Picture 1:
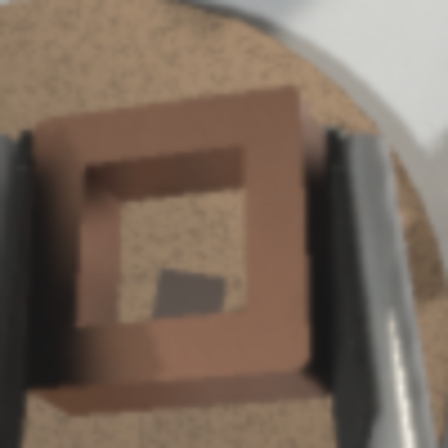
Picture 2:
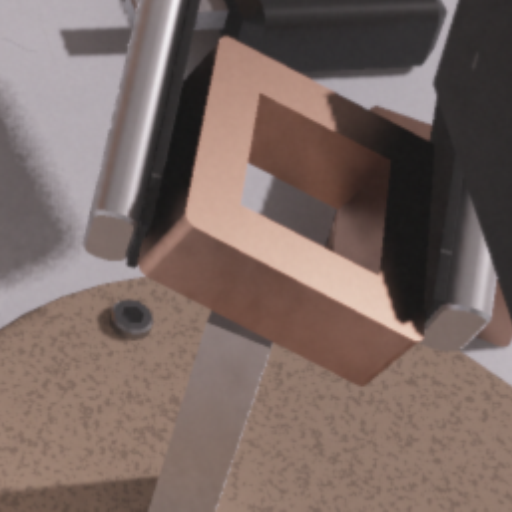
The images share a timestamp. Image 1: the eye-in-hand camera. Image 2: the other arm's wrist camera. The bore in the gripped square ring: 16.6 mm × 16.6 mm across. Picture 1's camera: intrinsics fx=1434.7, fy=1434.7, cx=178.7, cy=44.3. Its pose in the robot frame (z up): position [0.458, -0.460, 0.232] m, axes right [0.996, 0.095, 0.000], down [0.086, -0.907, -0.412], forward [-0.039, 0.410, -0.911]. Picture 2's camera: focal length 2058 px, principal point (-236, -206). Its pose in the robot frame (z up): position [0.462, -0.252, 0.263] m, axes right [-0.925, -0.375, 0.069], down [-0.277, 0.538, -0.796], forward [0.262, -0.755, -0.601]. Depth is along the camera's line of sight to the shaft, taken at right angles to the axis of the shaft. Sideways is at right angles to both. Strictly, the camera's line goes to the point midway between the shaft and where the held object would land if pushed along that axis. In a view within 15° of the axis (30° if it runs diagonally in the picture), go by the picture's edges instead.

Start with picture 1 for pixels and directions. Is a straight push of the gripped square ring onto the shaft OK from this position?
No. Tilt the gripped square ring's top 19° to the right and 4° toward the bottom of the picture, pivoting on its leading end. Turn it 9° clockwise, as seen from its top. Then push it straight on.
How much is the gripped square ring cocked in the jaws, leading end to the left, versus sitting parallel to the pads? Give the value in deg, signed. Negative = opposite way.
-19
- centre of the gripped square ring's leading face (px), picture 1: (196, 270)
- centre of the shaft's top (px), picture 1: (188, 305)
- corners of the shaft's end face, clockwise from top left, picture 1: (160, 267), (227, 277), (216, 344), (148, 333)
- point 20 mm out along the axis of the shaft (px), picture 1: (189, 255)
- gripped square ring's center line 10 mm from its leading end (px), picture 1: (164, 237)
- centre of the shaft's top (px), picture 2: (247, 312)
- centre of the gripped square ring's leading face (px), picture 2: (266, 232)
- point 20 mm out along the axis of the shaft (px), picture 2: (285, 195)
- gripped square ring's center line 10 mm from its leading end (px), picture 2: (313, 185)
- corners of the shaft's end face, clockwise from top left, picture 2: (224, 276), (287, 302), (270, 348), (206, 322)
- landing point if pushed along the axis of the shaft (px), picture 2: (240, 311)
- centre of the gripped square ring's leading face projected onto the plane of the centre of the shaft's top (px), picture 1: (194, 303)
